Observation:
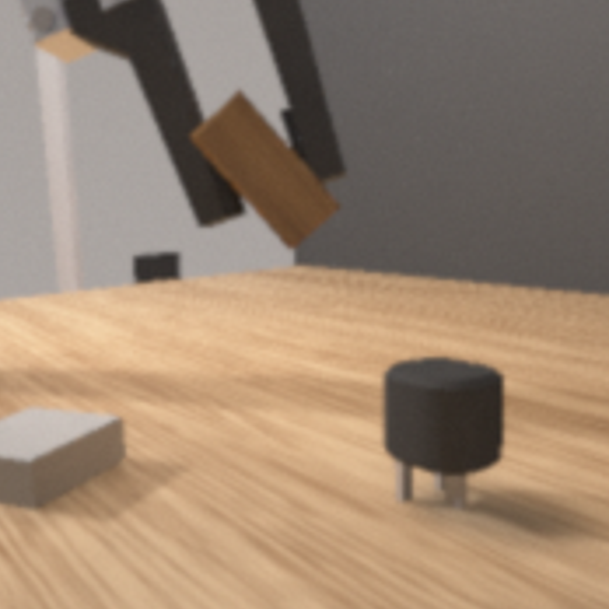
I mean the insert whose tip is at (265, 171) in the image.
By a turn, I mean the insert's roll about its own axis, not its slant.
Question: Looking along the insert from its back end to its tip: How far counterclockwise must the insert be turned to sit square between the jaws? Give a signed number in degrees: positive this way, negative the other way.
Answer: 21
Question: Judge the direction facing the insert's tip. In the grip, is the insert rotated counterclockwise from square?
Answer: Yes
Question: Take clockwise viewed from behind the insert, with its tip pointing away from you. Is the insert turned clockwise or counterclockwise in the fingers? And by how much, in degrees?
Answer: Clockwise, 21 degrees
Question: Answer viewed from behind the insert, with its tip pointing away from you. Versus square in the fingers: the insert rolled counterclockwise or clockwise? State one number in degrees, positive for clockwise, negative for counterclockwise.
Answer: 21
